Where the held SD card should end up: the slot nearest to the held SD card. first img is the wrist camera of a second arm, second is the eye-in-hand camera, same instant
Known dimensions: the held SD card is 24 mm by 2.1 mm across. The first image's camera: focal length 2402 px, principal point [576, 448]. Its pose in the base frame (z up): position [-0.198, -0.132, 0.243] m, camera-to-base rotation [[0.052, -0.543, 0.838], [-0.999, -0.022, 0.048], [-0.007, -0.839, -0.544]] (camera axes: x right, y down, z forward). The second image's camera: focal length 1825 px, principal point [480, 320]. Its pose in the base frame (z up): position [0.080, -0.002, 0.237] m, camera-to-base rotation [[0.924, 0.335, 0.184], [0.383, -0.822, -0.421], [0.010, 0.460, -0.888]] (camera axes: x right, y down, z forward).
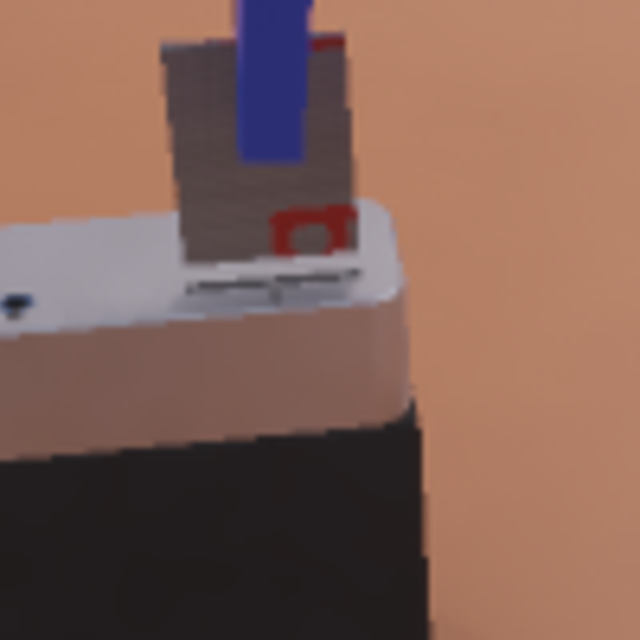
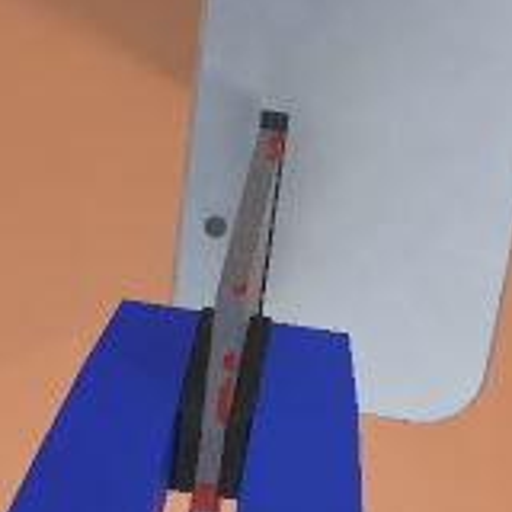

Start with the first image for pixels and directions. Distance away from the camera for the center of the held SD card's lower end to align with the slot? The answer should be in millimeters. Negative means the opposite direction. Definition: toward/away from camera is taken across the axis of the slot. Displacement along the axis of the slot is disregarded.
0.0
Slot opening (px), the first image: [273, 281]
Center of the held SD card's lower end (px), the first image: [271, 256]
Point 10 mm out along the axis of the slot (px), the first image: [268, 216]
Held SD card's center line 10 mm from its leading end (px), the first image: [266, 191]
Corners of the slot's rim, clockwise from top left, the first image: [184, 284], [361, 269], [362, 278], [184, 293]
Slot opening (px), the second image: [259, 233]
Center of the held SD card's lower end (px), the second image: [255, 250]
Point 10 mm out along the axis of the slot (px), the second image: [248, 280]
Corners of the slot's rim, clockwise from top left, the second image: [261, 109], [289, 113], [256, 349], [230, 345]
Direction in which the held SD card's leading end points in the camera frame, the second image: [-0.01, -0.46, 0.89]
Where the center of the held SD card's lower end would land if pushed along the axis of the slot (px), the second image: [259, 233]
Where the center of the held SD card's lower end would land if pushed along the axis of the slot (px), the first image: [273, 281]
